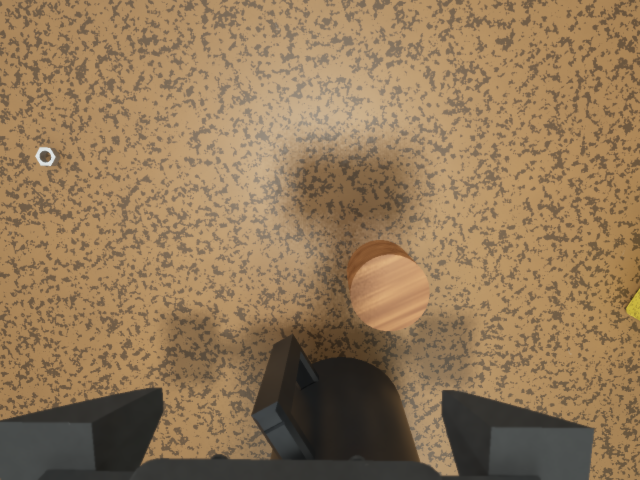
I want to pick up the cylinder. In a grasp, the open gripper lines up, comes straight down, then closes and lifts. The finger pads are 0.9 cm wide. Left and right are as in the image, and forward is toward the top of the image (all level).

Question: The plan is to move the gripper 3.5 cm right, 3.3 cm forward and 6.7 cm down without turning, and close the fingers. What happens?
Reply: It's held firmly, and lifts cleanly.

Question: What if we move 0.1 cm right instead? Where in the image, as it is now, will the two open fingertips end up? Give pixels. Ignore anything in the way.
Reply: (165, 398) and (444, 401)

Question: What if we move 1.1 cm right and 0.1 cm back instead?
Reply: (194, 402) and (473, 405)

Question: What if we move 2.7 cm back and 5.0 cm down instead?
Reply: (203, 399) and (413, 401)

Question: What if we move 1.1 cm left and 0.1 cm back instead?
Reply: (132, 400) and (410, 402)

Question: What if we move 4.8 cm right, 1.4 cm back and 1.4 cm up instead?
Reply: (290, 459) and (595, 463)

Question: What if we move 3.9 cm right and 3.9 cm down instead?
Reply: (279, 355) and (506, 357)
